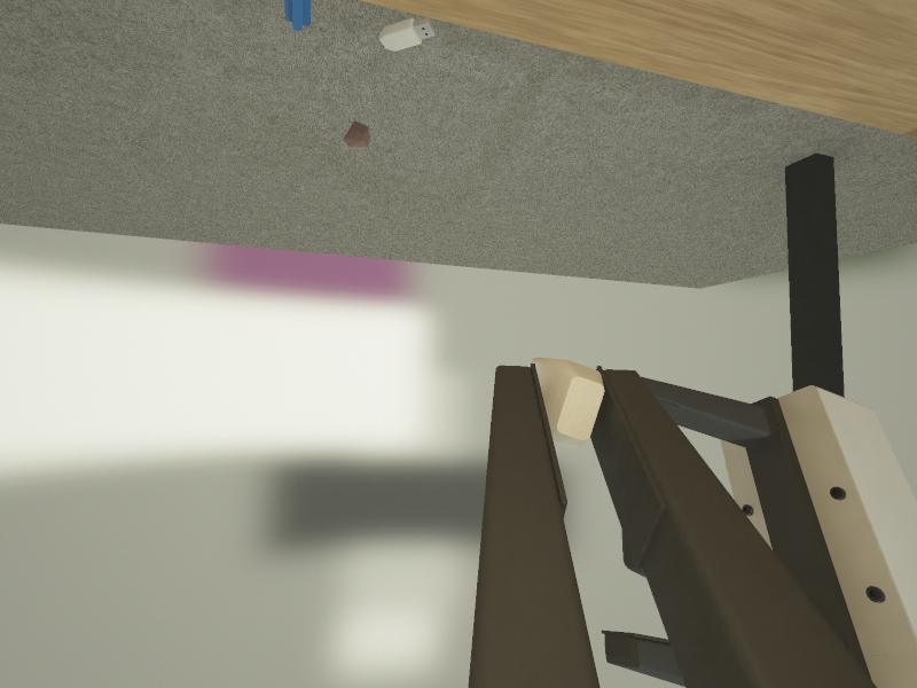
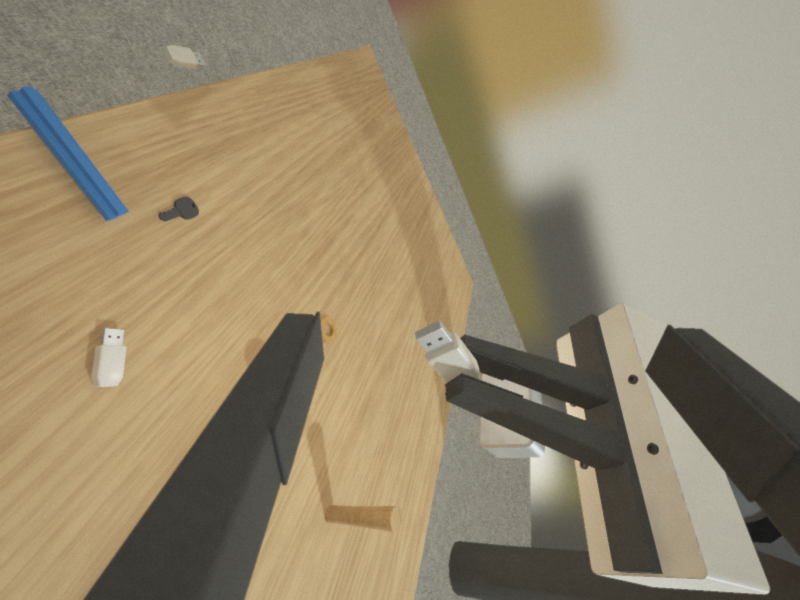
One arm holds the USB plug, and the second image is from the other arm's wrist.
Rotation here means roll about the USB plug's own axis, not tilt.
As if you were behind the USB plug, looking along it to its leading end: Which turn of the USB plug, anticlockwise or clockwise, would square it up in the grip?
anticlockwise

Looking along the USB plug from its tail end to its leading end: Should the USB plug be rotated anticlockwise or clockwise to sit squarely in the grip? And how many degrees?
17° anticlockwise
